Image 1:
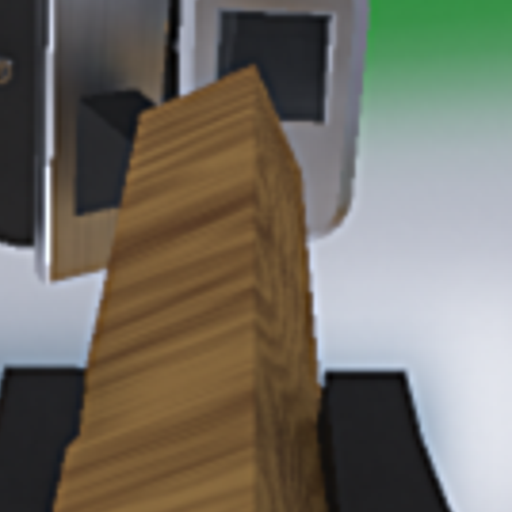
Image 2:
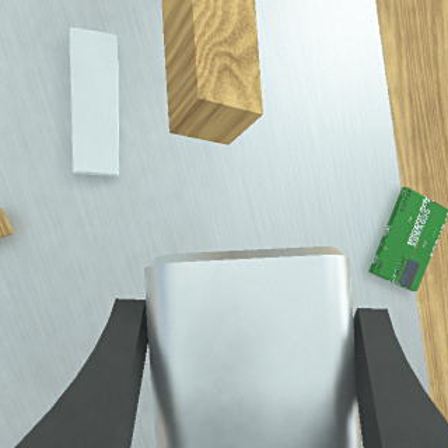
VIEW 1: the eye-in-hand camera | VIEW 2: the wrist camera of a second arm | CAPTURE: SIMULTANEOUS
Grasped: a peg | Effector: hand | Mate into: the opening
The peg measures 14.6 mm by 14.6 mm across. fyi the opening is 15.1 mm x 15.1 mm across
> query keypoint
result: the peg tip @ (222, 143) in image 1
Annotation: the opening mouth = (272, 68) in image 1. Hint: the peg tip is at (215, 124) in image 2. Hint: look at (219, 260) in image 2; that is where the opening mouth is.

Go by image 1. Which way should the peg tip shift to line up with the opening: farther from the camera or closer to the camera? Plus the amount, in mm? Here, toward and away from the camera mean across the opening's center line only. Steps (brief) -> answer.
Image 1: tip at (222, 143), opening at (272, 68)
Image 2: tip at (215, 124), opening at (219, 260)
Let g be the gap along the axis, d the offset away from image 1's camera, and s the offset to the right in image 1
s ≈ -4.7 mm
In image 1 it looks 9.4 mm out along the axis: 0.3 g + 0.95 d + 0.04 s = 9.4
In image 2 it looks 28.3 mm out along the axis: 0.99 g + 0.01 d - 0.16 s = 28.3
Solving: g = 27.8 mm, d = 1.3 mm
Final answer: 1.3 mm closer
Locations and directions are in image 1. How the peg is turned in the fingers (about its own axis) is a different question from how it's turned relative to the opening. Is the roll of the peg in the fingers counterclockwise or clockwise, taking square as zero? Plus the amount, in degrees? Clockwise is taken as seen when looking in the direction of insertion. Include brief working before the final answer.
Across its tip, its midline runs from (167, 166) to (278, 119)
Square in the fingers, that would run from (161, 141) to (283, 145)
So it's rolled about 26° counterclockwise
Final answer: 26° counterclockwise
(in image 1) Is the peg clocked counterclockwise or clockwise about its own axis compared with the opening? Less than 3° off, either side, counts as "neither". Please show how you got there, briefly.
Across its tip, its midline runs from (167, 166) to (278, 119)
Matched to the opening, that would run from (161, 141) to (283, 145)
So it's rolled about 26° counterclockwise
Final answer: Counterclockwise
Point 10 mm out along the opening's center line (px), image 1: (269, 91)
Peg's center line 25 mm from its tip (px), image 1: (217, 229)
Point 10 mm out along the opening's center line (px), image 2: (216, 215)
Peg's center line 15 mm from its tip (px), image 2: (210, 55)
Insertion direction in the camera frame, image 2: [0.07, 1.00, -0.01]
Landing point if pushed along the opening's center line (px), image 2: (223, 256)
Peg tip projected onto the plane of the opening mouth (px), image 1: (237, 72)
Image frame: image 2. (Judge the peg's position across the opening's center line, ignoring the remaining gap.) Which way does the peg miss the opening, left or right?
right
